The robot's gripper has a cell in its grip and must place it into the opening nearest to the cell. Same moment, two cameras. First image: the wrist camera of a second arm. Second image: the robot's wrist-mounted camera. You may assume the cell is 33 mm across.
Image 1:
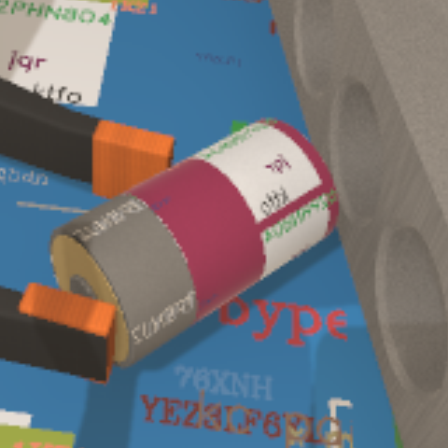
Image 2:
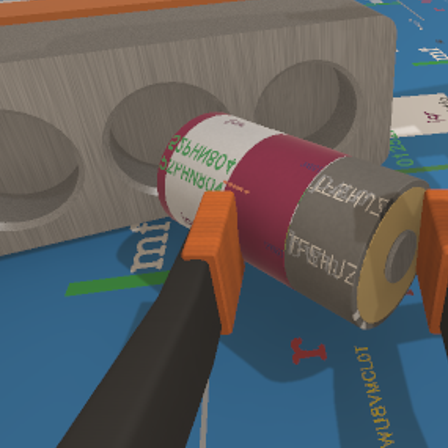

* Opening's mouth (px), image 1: (353, 150)
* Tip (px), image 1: (290, 178)
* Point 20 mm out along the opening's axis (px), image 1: (279, 153)
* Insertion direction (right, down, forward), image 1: [0.99, -0.02, 0.14]
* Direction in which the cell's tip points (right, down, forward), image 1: [0.79, -0.34, 0.51]
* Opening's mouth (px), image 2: (172, 142)
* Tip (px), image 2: (207, 169)
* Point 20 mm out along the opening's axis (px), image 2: (180, 175)
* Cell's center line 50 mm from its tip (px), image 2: (354, 235)
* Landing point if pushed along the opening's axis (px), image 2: (198, 139)
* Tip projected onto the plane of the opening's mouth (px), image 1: (361, 175)

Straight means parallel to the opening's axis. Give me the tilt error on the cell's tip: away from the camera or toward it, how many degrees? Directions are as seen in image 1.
Away from the camera, 21°

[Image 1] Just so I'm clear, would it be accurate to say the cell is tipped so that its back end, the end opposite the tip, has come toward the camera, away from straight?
Yes

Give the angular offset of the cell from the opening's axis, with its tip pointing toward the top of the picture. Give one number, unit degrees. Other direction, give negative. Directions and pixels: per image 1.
23

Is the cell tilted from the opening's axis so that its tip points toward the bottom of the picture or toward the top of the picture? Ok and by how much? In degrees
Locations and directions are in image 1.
Up, 23 degrees

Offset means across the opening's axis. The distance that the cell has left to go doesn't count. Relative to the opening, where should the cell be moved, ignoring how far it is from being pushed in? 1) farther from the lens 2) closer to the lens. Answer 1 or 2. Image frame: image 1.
1

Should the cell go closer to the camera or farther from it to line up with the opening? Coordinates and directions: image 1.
Farther

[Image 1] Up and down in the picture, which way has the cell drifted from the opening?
Down
